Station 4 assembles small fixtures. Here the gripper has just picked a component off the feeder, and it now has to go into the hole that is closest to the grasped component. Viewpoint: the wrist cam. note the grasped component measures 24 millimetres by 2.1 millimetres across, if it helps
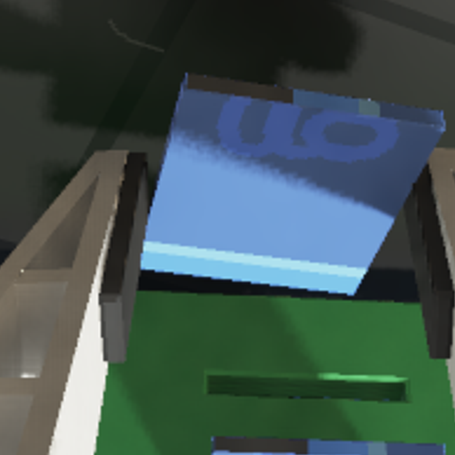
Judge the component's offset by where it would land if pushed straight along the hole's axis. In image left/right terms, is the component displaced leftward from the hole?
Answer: Yes
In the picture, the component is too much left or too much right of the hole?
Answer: Too much left
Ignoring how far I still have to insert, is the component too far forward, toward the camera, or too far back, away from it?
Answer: It's too far forward.
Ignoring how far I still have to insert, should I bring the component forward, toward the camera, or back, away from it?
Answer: I should bring it back.
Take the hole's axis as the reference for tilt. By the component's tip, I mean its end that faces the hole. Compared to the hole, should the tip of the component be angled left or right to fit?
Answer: Right.
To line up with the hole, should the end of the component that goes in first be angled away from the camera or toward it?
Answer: toward
